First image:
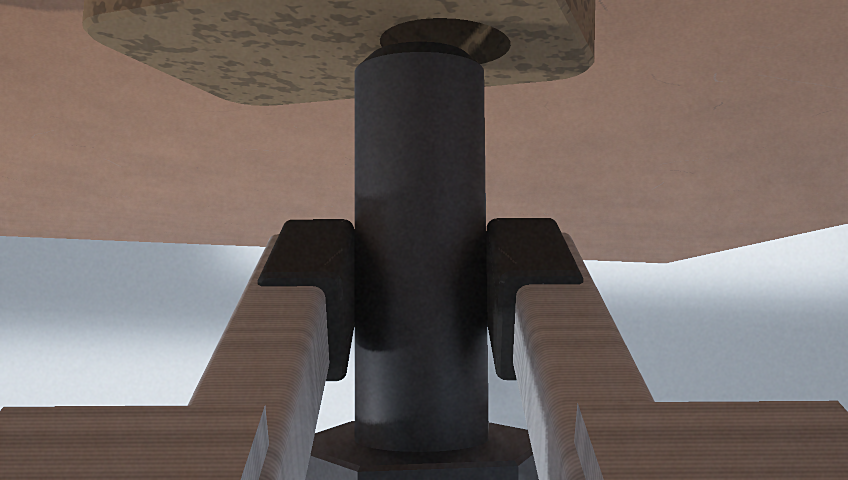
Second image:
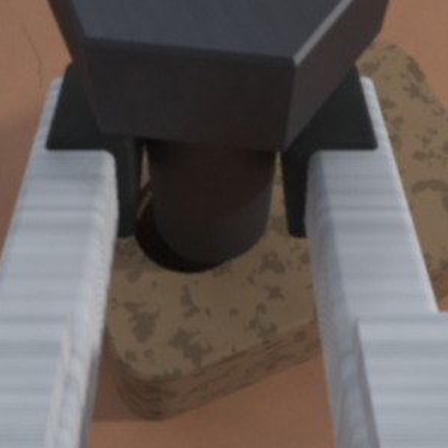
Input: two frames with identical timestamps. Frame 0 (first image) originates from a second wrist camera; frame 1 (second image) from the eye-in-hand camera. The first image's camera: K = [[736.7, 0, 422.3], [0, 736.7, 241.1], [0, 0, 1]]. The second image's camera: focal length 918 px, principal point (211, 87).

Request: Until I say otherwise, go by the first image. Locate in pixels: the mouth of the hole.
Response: (445, 44)
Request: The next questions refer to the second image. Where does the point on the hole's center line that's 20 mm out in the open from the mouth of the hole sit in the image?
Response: (192, 161)
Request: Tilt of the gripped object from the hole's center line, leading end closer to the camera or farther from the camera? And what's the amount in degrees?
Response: closer, 1 degree
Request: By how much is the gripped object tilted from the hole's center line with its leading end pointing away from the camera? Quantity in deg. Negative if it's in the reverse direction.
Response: -1
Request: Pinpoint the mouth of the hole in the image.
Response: (188, 218)
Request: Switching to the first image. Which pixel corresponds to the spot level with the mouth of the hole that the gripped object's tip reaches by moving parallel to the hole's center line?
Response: (419, 43)
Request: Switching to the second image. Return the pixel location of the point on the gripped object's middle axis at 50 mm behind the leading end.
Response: (211, 14)
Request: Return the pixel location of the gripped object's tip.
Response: (211, 213)
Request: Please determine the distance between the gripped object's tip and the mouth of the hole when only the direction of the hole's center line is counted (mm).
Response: 2 mm
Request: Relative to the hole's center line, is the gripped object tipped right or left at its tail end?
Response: left
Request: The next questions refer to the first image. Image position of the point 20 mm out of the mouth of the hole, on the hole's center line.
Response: (439, 192)
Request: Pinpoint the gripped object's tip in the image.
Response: (419, 58)
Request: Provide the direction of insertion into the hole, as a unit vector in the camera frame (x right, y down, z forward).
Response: [0.04, -0.99, 0.10]
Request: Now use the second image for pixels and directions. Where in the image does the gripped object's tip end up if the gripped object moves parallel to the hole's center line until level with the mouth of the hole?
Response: (210, 218)
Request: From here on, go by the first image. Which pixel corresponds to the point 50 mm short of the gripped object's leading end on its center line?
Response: (421, 440)
